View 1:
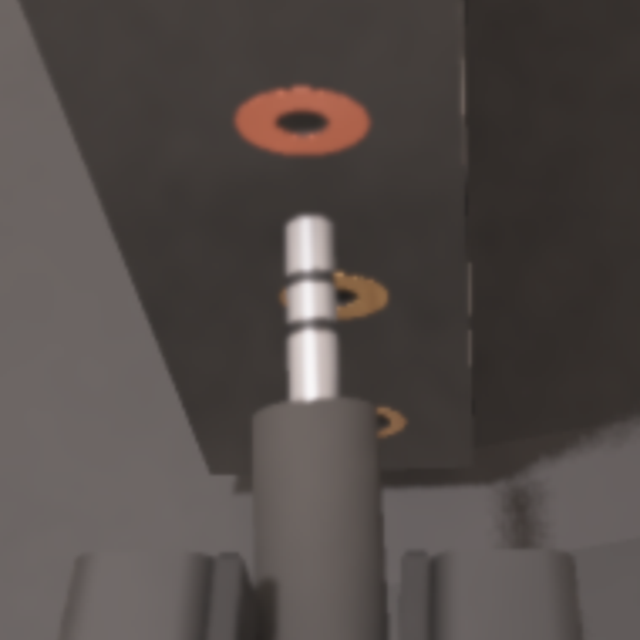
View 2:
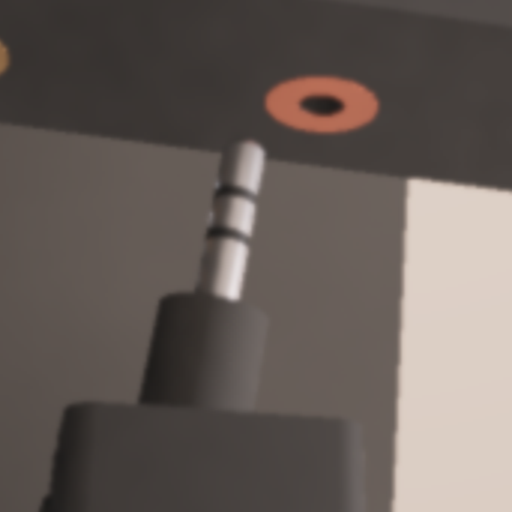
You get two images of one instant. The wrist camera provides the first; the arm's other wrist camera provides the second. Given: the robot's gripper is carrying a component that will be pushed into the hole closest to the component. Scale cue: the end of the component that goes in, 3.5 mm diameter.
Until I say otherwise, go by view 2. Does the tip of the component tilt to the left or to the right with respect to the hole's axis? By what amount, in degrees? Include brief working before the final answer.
Tip at (244, 145)
20 mm back along its center line: (198, 391)
If it were straight, that would be at (224, 390)
The difference has a component of 26.1 px to the left
At about 13.3 px/mm, that's 26.1 / 13.3 = 2.0 mm
Its tail end leans asin(2.0 / 20) = 6° that way, so its tip points to the right
Final answer: 6° right
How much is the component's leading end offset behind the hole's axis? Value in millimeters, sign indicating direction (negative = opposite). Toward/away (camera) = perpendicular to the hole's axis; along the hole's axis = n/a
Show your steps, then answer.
View 2: tip at (244, 145), hole at (321, 104)
View 1: tip at (309, 220), hole at (302, 122)
Let g be the gap along the axis, d the offset away from view 2's camera, and s the offset to the right in view 2
s ≈ -6.3 mm
In view 2 it looks 3.7 mm out along the axis: 0.88 g + 0.47 d + 0.01 s = 3.7
In view 1 it looks 0.8 mm across the axis (right is positive): 0.96 d - 0.26 s = 0.8
Solving: g = 4.7 mm, d = -0.9 mm
Final answer: -0.9
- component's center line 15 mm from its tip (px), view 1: (315, 429)
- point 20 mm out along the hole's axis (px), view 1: (291, 395)
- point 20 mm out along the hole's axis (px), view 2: (310, 337)
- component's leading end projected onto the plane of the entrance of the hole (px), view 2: (248, 95)
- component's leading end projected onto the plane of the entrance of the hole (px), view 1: (311, 163)
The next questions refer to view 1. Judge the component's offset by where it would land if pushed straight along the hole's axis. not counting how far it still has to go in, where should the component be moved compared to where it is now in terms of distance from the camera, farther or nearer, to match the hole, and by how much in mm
nearer, 6.3 mm
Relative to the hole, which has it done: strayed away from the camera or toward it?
away
